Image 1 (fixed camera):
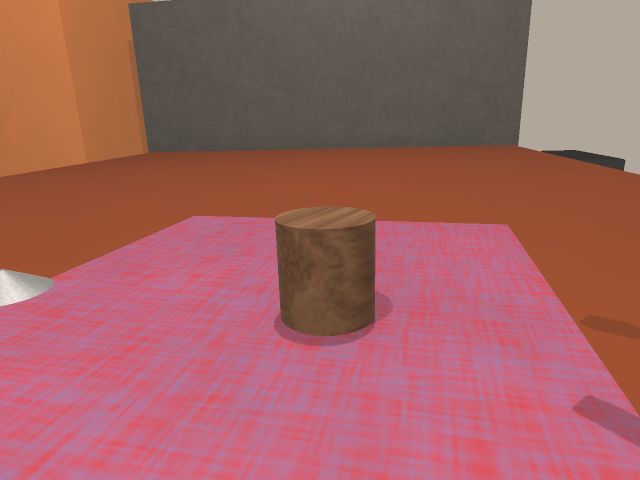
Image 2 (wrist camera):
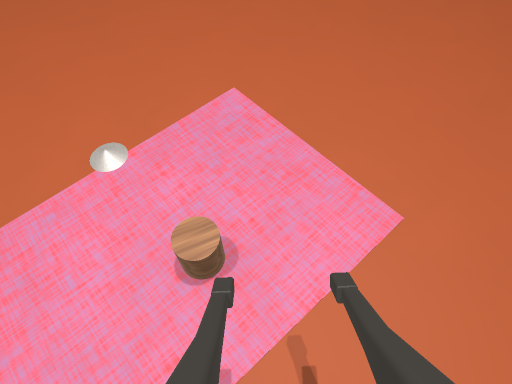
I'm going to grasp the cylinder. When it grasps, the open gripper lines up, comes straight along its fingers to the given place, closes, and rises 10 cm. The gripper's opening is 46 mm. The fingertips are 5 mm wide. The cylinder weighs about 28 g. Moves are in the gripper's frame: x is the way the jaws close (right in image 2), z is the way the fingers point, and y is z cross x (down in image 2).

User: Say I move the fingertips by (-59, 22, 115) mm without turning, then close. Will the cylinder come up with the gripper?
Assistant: Yes.

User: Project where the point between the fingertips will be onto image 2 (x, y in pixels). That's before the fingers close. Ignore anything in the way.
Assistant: (199, 246)
